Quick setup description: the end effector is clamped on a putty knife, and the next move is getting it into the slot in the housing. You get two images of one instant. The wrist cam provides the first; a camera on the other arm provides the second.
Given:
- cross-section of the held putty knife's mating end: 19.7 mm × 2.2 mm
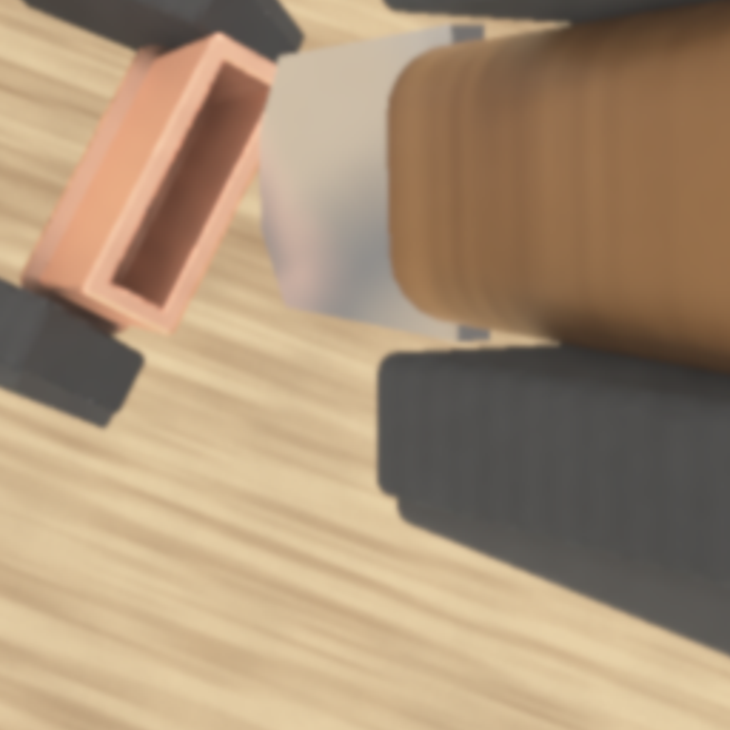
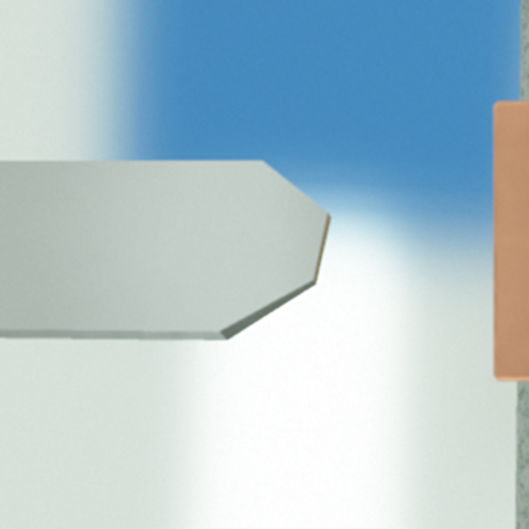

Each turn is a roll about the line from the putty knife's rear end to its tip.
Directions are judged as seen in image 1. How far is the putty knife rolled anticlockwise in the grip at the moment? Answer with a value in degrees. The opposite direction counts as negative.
2

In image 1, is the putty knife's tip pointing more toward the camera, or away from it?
away
